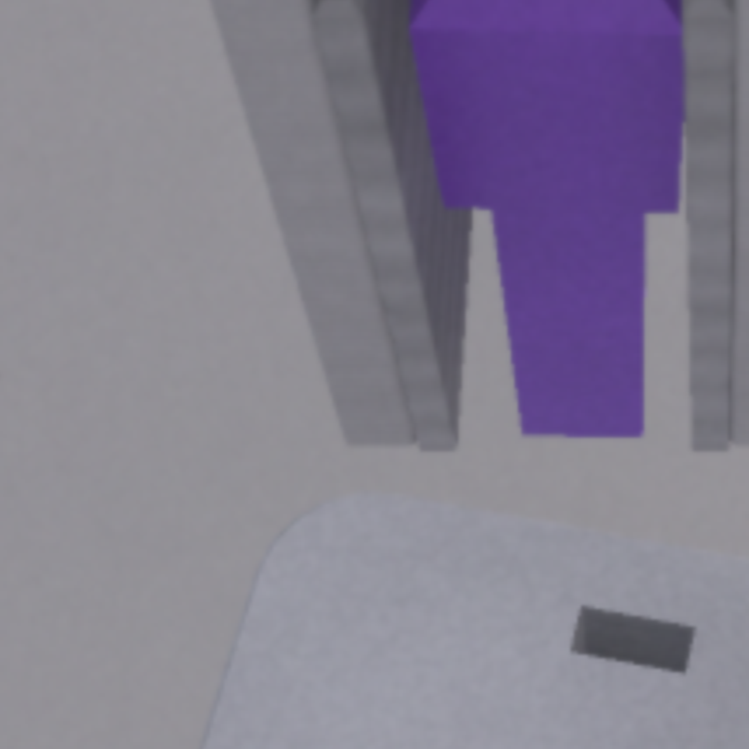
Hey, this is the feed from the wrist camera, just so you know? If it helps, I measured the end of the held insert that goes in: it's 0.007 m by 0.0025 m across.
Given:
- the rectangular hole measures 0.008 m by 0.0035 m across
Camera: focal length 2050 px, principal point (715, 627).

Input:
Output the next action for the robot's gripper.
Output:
Swing the held insert's back end 7° away from the camera, pivoting on its tip. Turn it 11° clockwise, as seen from its back end. Move the held insert 2.0 mm right and 4.3 mm towards the camera. Then guide it straight in.
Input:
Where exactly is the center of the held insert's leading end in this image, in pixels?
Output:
(583, 416)
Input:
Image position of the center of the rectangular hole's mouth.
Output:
(633, 639)
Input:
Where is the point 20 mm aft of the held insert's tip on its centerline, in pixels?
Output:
(573, 259)
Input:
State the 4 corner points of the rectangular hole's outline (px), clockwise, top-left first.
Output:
(581, 605), (696, 627), (685, 673), (569, 651)
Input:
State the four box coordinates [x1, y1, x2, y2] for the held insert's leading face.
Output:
[521, 395, 643, 437]
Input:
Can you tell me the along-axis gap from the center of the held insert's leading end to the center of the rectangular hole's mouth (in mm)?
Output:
23.2
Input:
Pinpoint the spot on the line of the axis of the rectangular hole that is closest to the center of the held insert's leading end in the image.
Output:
(622, 479)
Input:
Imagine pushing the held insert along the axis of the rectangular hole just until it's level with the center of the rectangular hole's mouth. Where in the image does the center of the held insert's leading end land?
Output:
(599, 584)
